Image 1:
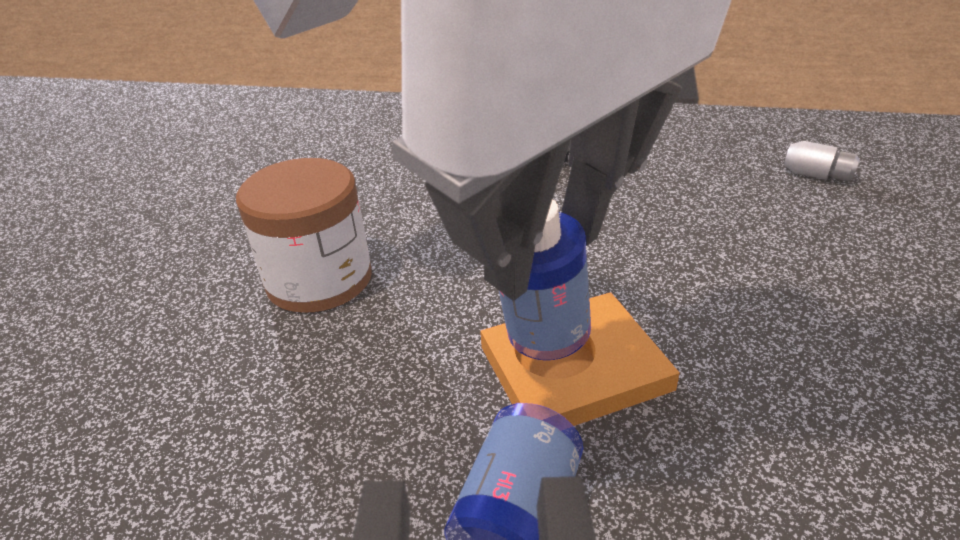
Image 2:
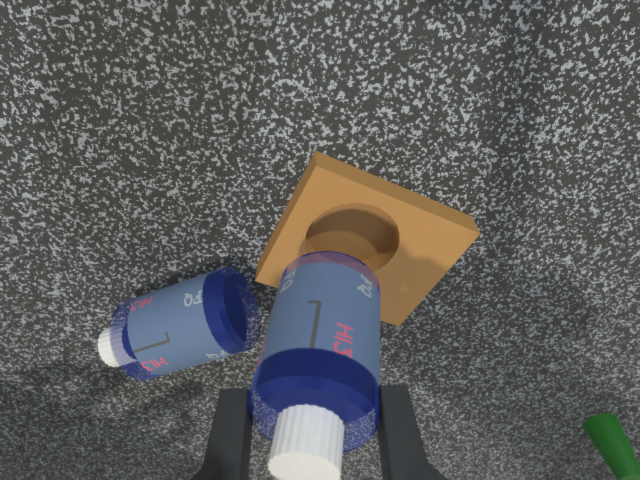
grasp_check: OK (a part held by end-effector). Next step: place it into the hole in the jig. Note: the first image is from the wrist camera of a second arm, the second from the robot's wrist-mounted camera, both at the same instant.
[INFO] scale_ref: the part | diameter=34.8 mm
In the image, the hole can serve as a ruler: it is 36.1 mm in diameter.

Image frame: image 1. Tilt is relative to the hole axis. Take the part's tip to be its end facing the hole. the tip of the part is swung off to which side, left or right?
right
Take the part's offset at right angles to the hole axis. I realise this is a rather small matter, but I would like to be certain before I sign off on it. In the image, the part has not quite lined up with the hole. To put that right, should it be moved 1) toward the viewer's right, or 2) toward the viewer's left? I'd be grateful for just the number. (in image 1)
1
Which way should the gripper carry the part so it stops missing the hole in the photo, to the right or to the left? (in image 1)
It should carry it to the right.
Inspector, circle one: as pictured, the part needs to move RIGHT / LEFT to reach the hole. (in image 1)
Right
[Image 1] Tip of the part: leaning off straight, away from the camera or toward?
Away
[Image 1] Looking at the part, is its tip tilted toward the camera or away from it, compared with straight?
away
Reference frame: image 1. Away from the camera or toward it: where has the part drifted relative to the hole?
Toward it
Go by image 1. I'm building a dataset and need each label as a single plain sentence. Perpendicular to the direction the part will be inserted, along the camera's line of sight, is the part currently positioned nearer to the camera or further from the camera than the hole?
It is positioned nearer to the camera.
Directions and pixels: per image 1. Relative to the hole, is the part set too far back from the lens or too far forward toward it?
Too far forward toward the lens, 9 mm.
